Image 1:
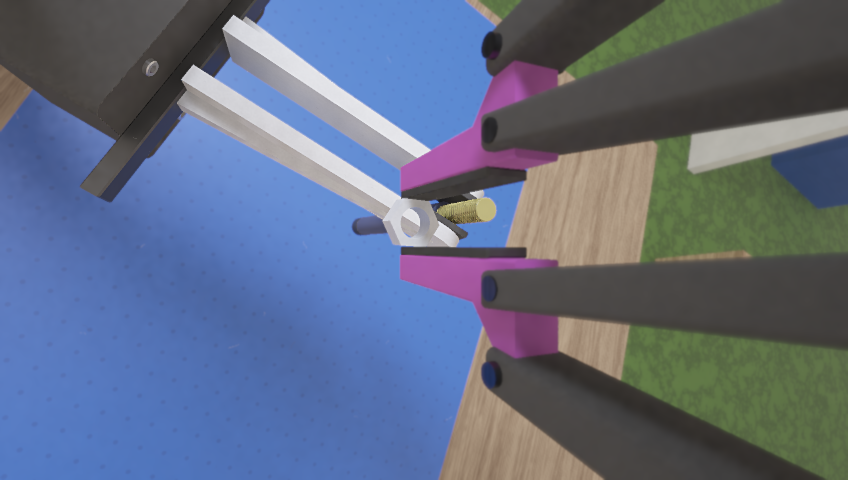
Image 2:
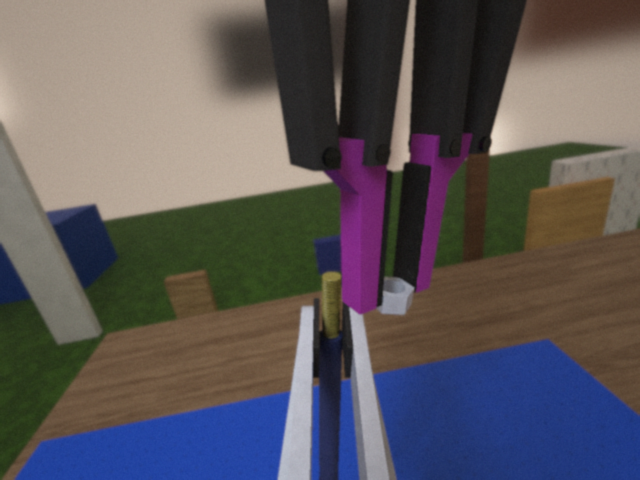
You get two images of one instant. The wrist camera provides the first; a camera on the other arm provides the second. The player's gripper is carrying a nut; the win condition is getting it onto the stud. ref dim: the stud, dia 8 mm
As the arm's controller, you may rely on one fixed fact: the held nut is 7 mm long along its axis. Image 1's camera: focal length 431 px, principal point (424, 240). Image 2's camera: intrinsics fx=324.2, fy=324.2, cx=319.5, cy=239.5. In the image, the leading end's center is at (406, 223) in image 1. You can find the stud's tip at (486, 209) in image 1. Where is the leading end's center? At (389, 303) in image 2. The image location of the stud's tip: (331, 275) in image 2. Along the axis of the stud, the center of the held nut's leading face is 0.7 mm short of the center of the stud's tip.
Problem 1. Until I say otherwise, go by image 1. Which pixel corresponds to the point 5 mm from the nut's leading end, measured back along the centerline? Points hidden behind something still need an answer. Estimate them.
(412, 223)
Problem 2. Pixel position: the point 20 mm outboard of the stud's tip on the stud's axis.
(527, 204)
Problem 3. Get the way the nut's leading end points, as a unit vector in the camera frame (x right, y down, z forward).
[-0.40, -0.03, 0.91]
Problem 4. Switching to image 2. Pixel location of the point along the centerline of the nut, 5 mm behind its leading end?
(391, 291)
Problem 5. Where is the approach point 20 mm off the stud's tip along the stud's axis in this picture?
(332, 229)
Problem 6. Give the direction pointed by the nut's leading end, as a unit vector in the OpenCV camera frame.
[-0.05, 0.93, 0.38]
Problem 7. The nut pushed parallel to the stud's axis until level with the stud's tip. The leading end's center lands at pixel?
(389, 305)
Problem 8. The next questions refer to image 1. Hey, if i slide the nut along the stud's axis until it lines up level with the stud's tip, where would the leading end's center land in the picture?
(405, 223)
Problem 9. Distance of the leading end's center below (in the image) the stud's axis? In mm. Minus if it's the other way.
1
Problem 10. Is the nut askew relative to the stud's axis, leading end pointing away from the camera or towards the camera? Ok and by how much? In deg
away, 2°
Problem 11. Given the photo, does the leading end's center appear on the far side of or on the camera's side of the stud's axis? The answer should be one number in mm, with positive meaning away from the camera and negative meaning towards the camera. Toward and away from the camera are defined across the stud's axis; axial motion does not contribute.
-29
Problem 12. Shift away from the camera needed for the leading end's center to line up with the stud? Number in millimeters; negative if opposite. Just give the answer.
29
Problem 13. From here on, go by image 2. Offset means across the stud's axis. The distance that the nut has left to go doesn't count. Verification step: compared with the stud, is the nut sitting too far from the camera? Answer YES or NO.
NO
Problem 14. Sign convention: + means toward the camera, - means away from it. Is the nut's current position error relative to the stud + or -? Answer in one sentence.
The error is +.
